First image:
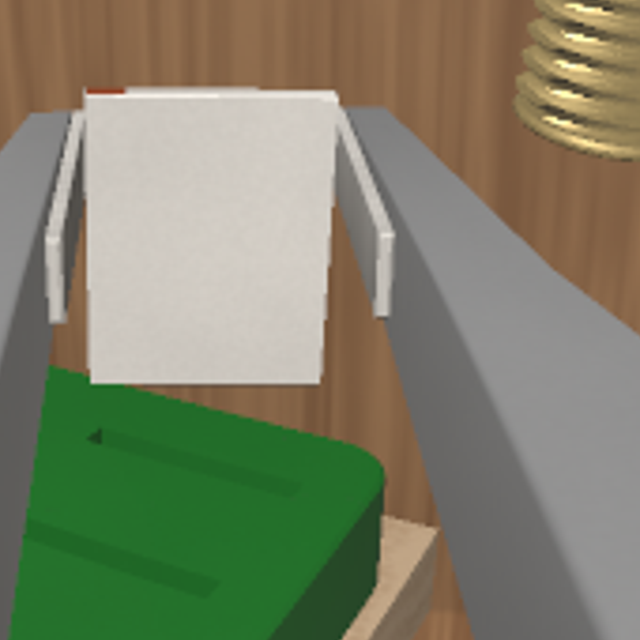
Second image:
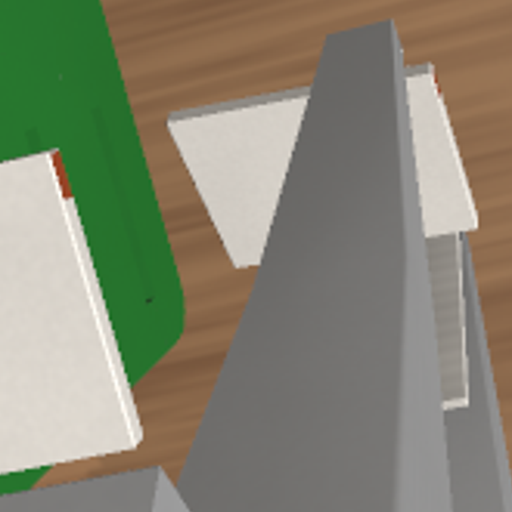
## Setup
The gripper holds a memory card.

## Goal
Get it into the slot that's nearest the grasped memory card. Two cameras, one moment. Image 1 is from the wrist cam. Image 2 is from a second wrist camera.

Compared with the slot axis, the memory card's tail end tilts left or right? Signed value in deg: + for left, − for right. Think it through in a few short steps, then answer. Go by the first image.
Leading end at [205, 380]
30 mm back along its center line: [211, 111]
If it were straight, that would be at [202, 106]
The difference has a component of 7.9 px right
At about 10.46 px/mm, that's 7.9 / 10.46 = 0.8 mm
Its tail end leans asin(0.8 / 30) = 2° that way, so its leading end points left
=> -2
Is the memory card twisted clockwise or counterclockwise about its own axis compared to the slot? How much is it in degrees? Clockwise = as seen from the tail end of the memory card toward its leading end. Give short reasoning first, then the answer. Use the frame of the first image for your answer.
Across its leading end, its midline runs from [90, 380] to [319, 380]
Matched to the slot, that would run from [107, 351] to [309, 411]
So it's rolled about 29° counterclockwise
=> Counterclockwise, 29°
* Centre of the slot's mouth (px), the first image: [192, 462]
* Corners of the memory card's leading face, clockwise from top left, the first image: [90, 374], [318, 375], [320, 386], [89, 385]
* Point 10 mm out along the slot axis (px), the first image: [191, 381]
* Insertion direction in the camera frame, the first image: [0.01, 0.94, 0.33]
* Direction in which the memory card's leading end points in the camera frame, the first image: [-0.01, 0.93, 0.38]
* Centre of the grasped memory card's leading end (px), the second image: [202, 193]
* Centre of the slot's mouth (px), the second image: [124, 205]
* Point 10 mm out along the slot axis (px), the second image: [199, 187]
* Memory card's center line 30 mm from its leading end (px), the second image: [439, 152]
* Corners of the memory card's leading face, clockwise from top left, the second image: [168, 112], [236, 257], [234, 268], [164, 123]
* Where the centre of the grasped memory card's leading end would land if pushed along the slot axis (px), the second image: [129, 210]
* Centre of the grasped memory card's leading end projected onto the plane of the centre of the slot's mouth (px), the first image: [205, 458]
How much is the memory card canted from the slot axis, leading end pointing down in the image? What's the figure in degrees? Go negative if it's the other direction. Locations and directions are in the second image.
-3
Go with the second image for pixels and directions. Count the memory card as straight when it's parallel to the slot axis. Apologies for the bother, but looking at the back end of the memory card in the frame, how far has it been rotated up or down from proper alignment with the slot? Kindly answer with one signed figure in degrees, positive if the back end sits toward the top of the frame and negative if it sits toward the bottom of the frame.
-3°
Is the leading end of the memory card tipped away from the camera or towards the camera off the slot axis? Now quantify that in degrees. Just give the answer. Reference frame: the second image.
Away, 1°
